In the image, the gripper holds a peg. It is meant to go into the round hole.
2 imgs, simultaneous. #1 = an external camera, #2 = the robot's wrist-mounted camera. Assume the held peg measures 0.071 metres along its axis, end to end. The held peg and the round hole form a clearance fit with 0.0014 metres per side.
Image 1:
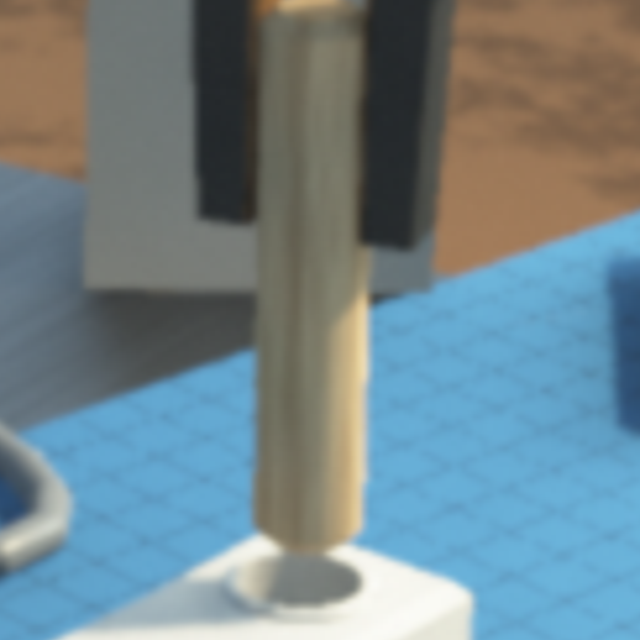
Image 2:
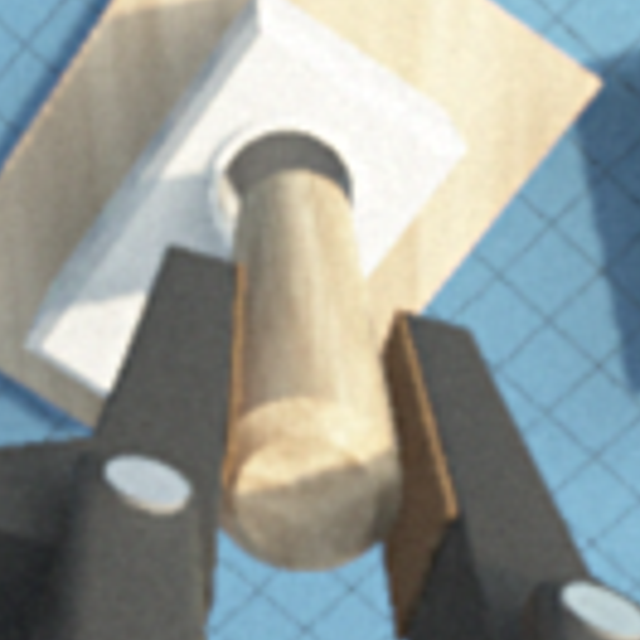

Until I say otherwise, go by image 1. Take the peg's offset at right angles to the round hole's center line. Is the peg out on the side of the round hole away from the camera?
No
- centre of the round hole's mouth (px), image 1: (299, 579)
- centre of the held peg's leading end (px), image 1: (306, 537)
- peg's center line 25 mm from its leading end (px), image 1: (310, 355)
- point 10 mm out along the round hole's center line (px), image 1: (301, 508)
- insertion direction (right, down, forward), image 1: [0.00, 0.94, 0.33]
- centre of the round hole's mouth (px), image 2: (286, 195)
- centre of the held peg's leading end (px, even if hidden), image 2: (293, 224)
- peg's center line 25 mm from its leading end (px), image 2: (296, 291)
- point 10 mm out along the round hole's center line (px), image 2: (287, 218)
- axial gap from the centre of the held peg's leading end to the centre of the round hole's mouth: 6.8 mm
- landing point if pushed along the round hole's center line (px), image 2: (292, 208)
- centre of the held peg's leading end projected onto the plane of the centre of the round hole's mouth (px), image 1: (305, 585)
